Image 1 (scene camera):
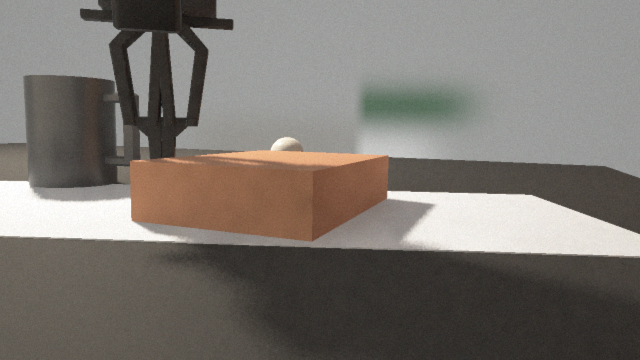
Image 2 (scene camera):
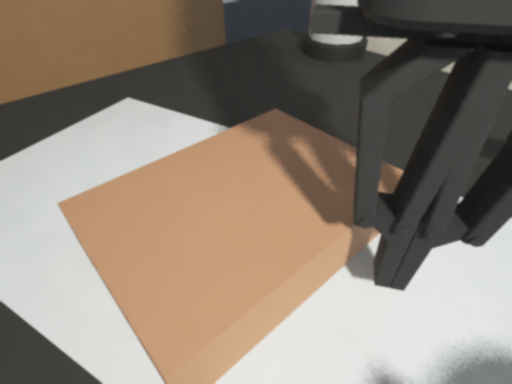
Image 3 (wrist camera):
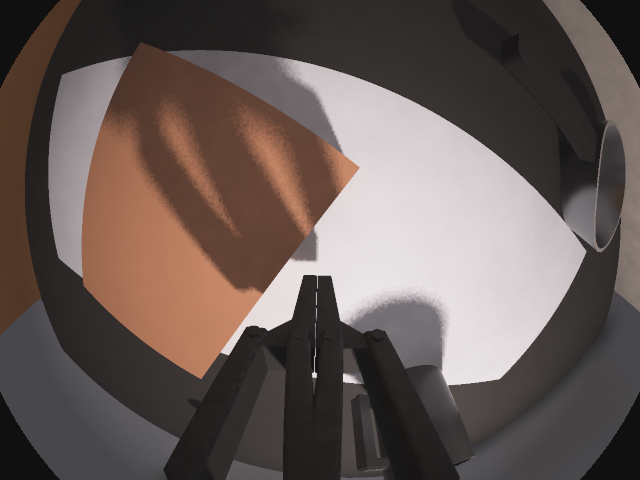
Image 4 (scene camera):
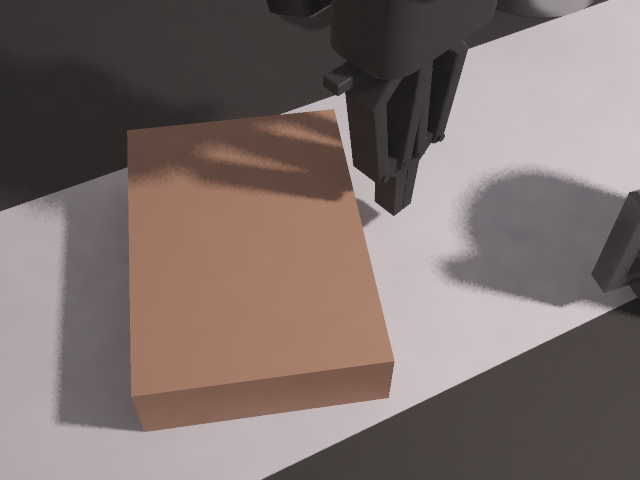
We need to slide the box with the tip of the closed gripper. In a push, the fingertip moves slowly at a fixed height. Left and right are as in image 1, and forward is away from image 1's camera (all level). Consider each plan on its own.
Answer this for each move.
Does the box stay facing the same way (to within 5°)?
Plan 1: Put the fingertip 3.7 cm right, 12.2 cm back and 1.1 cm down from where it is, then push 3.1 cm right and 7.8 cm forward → Yes
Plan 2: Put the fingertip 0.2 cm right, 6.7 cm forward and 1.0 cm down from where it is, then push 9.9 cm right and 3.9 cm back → No
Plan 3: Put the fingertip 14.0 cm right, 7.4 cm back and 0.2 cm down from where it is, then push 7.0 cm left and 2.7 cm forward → No
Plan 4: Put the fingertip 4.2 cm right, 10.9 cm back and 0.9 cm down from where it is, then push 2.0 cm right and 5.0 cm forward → Yes
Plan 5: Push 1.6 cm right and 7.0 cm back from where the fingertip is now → No
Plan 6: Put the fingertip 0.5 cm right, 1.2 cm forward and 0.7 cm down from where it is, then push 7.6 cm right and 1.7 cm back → Yes
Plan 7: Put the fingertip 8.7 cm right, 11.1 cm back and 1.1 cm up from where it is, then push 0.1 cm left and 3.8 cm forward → Yes
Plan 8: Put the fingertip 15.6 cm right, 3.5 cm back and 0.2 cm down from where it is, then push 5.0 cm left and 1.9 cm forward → Yes
